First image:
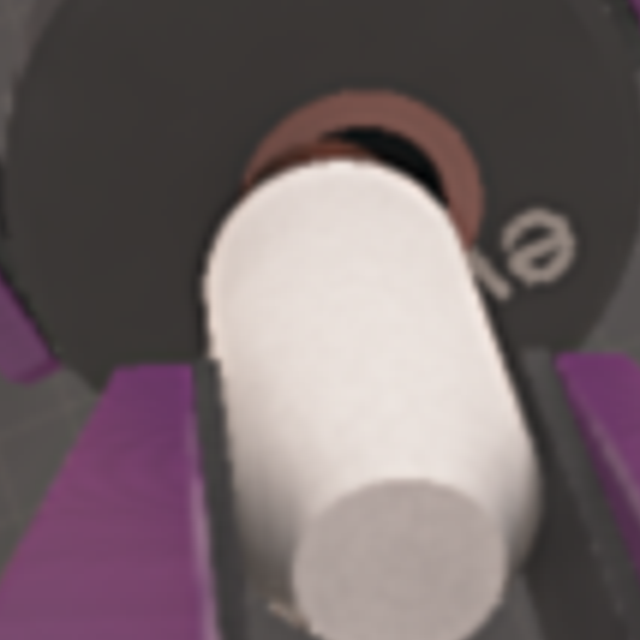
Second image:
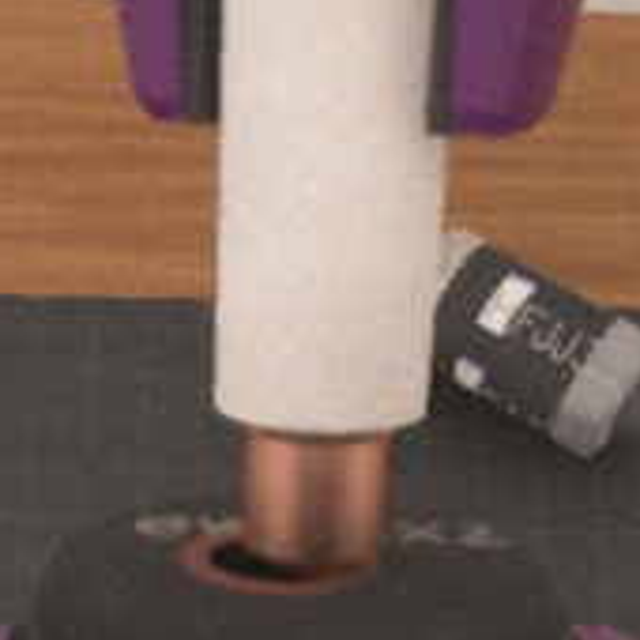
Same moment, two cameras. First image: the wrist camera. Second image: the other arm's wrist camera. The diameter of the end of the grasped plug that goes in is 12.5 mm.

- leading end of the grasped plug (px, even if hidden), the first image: (319, 211)
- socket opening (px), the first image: (360, 208)
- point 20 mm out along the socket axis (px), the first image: (389, 317)
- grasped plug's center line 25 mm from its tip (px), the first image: (350, 351)
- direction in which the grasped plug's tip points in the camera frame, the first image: [-0.05, -0.50, 0.86]
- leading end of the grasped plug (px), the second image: (311, 560)
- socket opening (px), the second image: (279, 558)
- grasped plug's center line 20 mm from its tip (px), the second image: (323, 334)
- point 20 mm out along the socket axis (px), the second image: (289, 335)
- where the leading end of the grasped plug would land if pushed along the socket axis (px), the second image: (311, 564)
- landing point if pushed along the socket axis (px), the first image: (319, 209)
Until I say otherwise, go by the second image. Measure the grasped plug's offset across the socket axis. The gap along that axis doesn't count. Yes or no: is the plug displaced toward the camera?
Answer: Yes
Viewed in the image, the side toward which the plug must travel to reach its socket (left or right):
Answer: Left
